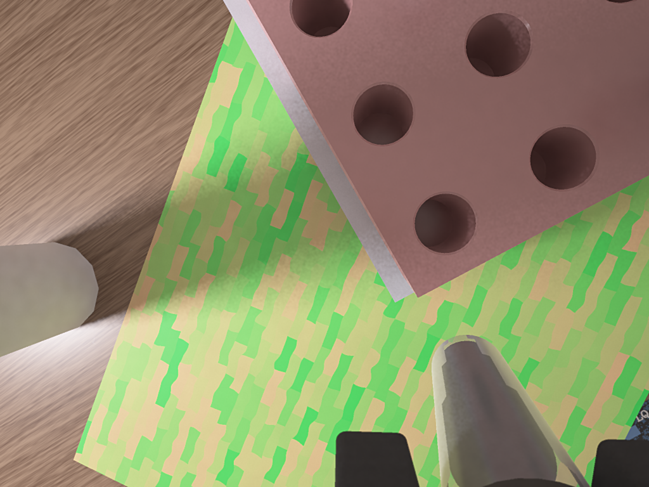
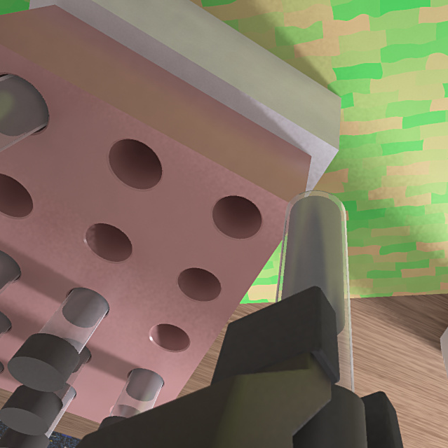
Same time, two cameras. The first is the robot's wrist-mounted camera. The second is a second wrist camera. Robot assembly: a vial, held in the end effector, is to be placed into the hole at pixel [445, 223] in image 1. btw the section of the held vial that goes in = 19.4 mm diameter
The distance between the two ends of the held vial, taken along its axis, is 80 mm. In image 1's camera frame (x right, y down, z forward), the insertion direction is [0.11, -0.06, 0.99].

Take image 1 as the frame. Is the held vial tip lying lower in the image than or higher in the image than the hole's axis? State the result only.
lower
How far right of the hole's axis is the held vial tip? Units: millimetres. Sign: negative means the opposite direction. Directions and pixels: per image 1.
0.9
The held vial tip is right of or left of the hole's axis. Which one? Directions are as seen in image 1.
right
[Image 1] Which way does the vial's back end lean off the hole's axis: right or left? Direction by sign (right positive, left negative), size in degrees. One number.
-8
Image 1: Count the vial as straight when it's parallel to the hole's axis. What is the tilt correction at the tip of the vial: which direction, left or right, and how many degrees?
Left, 8°
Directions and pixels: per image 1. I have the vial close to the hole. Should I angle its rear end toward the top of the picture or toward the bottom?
Bottom
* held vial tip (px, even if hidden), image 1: (467, 368)
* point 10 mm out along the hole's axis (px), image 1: (451, 223)
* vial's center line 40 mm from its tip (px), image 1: (495, 448)
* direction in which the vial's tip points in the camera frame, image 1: [0.25, -0.02, 0.97]
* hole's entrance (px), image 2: (236, 218)
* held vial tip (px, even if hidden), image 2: (315, 213)
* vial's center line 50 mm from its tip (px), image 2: (311, 342)
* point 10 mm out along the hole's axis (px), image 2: (231, 231)
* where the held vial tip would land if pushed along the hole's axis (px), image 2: (320, 175)
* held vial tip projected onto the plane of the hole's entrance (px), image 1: (445, 337)
